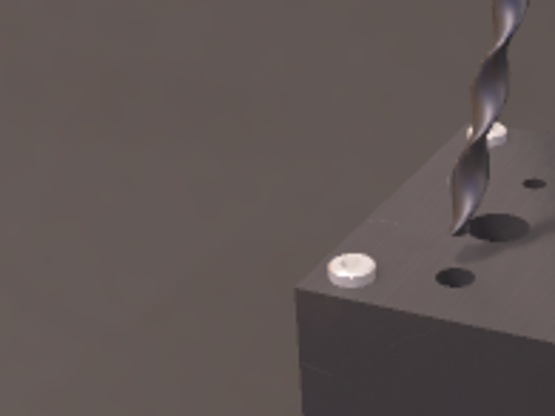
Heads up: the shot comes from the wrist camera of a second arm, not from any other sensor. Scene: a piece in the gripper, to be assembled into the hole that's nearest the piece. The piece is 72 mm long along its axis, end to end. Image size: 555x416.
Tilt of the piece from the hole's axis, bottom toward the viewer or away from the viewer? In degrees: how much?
Toward, 13°

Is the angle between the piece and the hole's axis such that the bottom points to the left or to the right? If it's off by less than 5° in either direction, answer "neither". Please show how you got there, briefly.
Bottom at (457, 232)
30 mm back along its center line: (508, 6)
If it were straight, that would be at (452, 11)
The difference has a component of 57.9 px to the right
At about 8.05 px/mm, that's 57.9 / 8.05 = 7.2 mm
Its top leans asin(7.2 / 30) = 14° that way, so its bottom points to the left
So: Left

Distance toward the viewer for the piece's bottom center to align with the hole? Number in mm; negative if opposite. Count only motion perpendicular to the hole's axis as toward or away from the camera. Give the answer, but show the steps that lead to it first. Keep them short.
Bottom at (457, 232), hole at (455, 277)
Gap along the axis ≈ 3.6 mm
Pushed straight in, it lands at (458, 257)
Its miss has a component of 19.7 px away from the viewer
Scale that way ≈ 3.72 px/mm
Offset = 19.7 / 3.72 = 5.3 mm
So: 5.3

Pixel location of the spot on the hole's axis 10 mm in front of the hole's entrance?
(453, 205)
